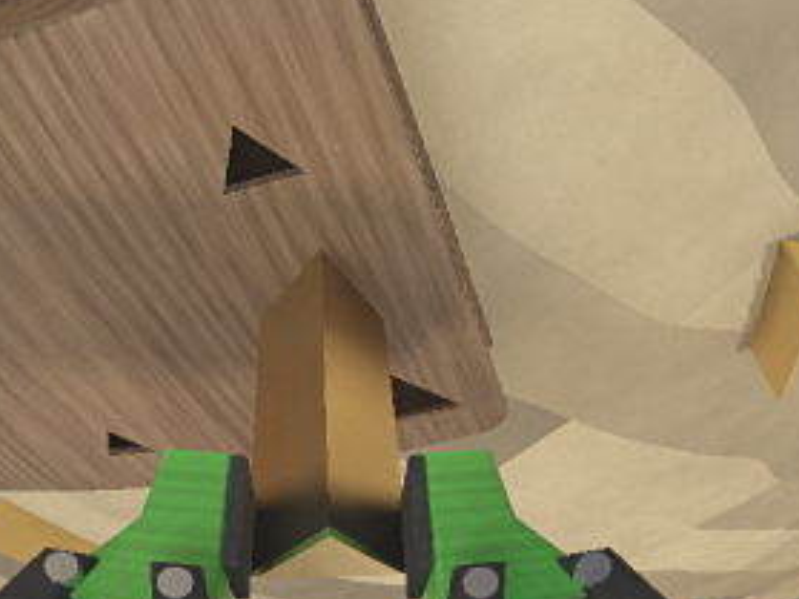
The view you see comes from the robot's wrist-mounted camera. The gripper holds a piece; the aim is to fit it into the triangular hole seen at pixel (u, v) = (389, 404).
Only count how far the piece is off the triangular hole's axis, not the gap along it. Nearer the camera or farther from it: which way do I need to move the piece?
Farther from it.

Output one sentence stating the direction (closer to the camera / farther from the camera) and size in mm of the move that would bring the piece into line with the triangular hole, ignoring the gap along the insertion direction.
Move it 43.0 mm farther from the camera.

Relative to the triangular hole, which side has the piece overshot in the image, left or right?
Left

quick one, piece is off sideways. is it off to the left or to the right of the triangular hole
to the left

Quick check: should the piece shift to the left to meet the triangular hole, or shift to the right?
It should shift to the right.

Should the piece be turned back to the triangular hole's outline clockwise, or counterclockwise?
counterclockwise

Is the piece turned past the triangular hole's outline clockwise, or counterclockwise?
clockwise

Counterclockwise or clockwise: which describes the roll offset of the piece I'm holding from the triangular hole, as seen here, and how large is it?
Clockwise, 19°.
